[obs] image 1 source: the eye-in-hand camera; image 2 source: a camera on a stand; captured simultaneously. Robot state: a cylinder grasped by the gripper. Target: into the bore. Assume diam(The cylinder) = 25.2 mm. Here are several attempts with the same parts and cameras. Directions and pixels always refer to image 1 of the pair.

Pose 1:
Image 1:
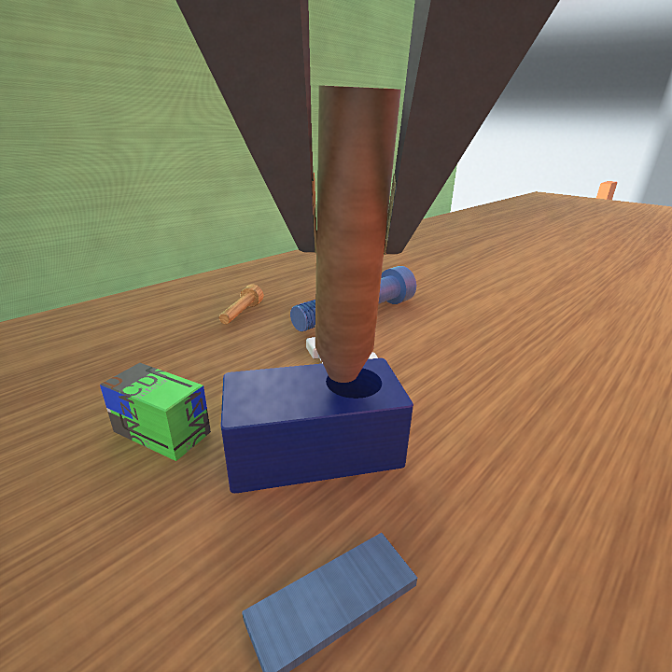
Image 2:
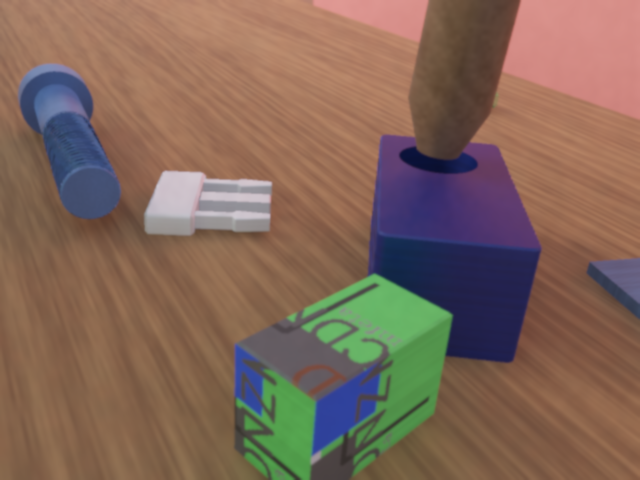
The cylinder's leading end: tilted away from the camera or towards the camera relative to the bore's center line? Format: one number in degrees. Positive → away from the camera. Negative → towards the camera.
4
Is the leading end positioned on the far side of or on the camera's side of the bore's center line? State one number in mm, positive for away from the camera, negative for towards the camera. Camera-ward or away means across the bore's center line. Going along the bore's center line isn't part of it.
0

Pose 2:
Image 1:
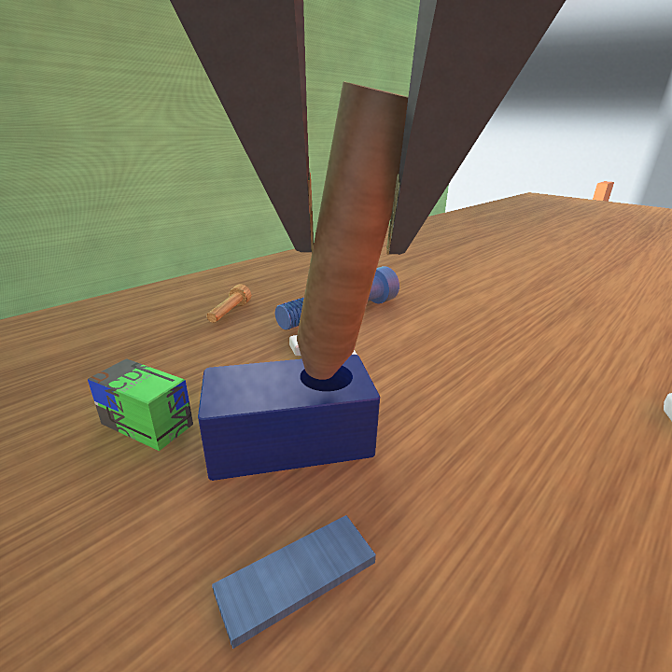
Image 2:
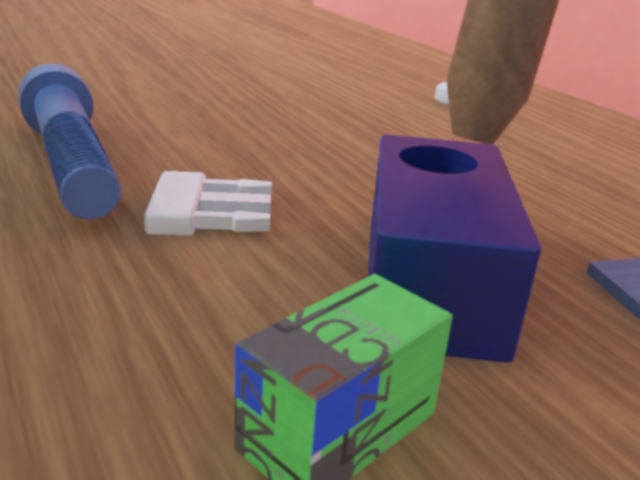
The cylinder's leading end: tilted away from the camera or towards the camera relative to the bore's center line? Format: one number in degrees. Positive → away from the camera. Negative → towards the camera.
6
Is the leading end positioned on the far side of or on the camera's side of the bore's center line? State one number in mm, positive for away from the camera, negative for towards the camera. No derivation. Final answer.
-10

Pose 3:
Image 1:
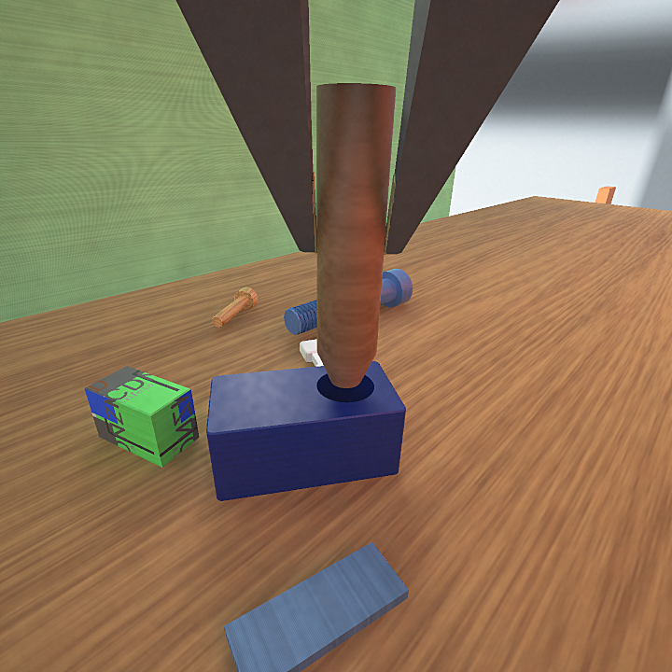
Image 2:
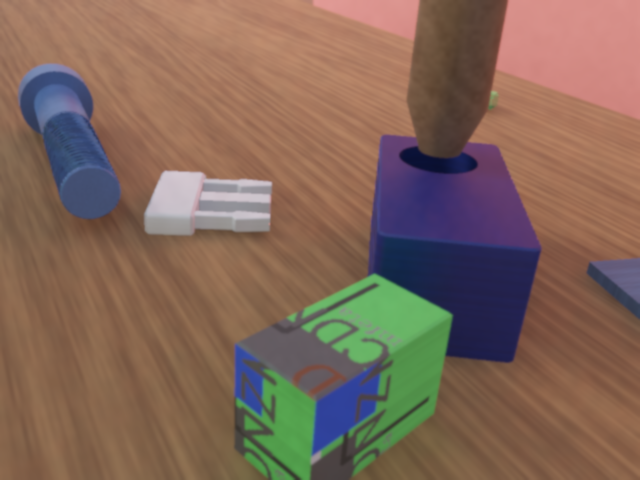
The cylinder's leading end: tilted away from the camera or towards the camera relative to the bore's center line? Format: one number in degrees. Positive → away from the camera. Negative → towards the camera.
0
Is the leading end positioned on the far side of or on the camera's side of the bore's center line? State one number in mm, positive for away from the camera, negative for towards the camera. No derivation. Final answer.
0

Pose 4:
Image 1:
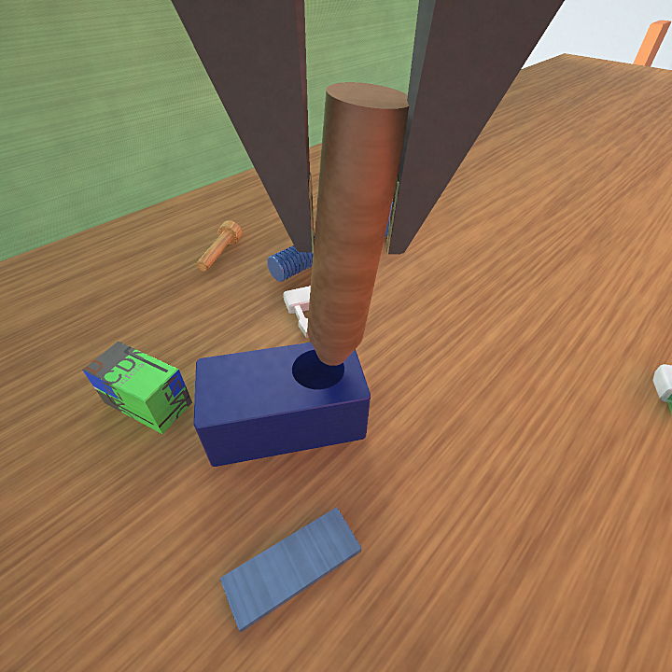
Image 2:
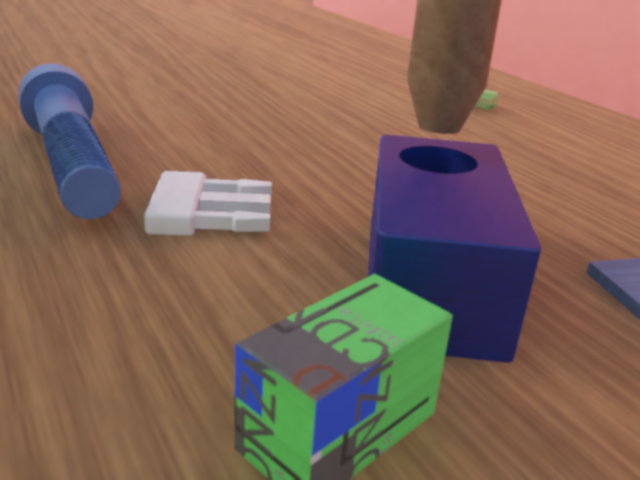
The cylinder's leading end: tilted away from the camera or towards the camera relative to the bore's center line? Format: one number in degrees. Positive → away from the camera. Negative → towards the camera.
0
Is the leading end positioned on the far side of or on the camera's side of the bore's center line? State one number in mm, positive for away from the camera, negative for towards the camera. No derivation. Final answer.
2
